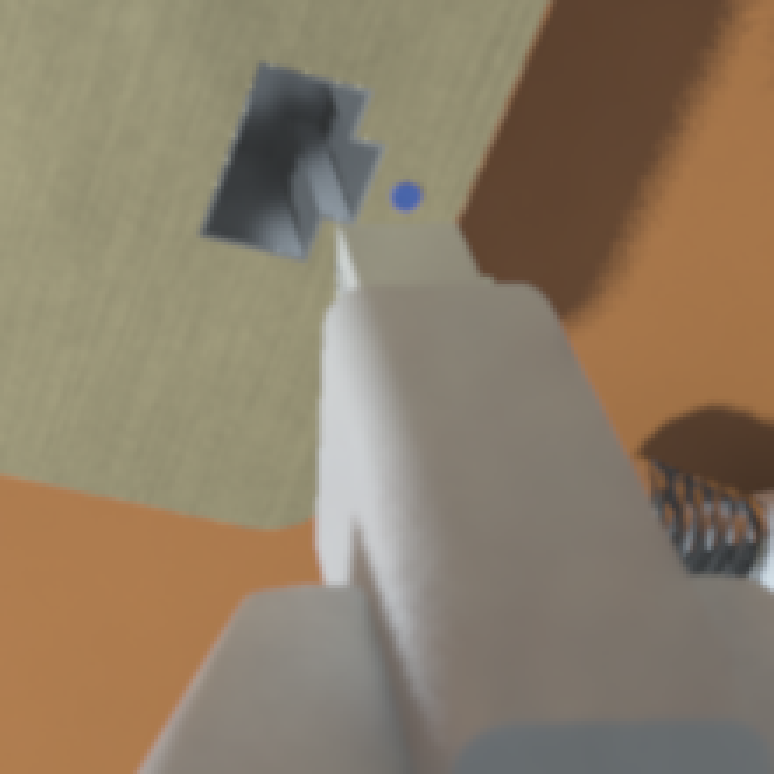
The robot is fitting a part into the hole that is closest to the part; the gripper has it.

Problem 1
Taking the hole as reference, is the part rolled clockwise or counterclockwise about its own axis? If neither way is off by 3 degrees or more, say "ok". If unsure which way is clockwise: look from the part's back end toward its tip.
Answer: Counterclockwise
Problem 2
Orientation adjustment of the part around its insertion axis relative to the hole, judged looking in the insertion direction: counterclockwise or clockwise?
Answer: clockwise
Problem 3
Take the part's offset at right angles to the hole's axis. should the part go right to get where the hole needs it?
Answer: no
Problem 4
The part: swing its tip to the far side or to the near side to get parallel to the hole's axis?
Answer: Near side
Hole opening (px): (283, 164)
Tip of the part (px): (391, 318)
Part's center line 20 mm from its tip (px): (444, 470)
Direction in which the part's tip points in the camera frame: [-0.02, -0.48, 0.88]
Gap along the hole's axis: 20.7 mm
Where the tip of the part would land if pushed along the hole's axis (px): (337, 160)
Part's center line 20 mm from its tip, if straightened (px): (459, 513)
